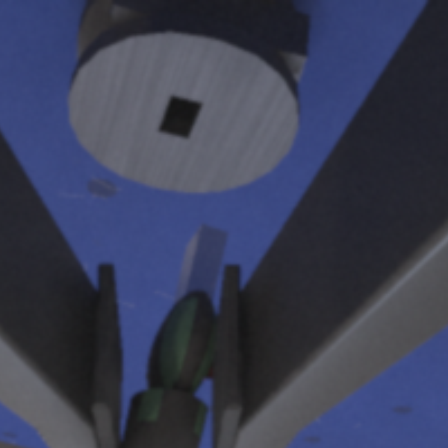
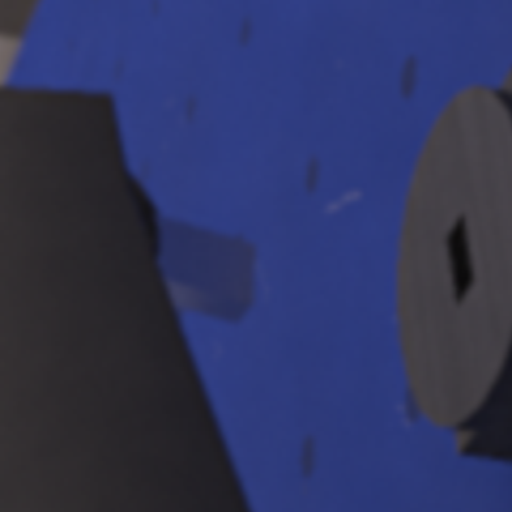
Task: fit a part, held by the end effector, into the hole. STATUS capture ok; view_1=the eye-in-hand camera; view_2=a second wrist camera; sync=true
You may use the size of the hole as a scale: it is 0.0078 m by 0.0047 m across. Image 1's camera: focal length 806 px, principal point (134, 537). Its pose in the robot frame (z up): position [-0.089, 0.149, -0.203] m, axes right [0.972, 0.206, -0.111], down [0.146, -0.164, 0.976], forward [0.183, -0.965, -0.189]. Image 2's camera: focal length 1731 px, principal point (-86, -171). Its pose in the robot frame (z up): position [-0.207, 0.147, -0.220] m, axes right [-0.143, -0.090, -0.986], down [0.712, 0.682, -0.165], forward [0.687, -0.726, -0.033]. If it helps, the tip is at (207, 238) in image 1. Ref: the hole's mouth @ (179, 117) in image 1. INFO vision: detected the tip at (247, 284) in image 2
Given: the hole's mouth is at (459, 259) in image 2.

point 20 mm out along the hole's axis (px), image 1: (165, 245)
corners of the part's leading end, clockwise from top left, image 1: (201, 222), (228, 231), (212, 253), (186, 244)
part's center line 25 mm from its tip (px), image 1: (166, 414)
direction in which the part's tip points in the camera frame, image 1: [0.22, -0.97, 0.12]
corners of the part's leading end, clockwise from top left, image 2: (256, 244), (253, 305), (238, 324), (241, 263)
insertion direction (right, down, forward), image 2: [0.99, 0.17, 0.03]
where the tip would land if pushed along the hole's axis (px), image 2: (446, 315)
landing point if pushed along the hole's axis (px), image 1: (220, 110)
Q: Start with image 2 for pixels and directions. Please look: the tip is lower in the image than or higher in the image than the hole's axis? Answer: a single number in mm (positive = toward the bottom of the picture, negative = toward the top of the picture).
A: +5.5
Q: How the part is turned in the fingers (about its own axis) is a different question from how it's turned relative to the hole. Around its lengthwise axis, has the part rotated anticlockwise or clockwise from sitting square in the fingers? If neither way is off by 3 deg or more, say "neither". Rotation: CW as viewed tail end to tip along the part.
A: clockwise
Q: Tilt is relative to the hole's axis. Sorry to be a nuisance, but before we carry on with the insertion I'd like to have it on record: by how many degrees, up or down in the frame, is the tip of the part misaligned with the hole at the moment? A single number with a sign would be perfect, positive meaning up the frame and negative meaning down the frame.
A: -7°
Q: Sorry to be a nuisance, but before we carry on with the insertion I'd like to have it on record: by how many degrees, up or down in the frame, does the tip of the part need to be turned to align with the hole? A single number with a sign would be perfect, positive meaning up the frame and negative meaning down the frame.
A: +7°
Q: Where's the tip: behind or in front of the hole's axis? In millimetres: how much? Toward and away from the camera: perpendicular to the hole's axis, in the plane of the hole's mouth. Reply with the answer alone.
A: behind, 2.3 mm
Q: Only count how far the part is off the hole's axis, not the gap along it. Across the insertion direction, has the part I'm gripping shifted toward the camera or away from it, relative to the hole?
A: It has shifted away from the camera.
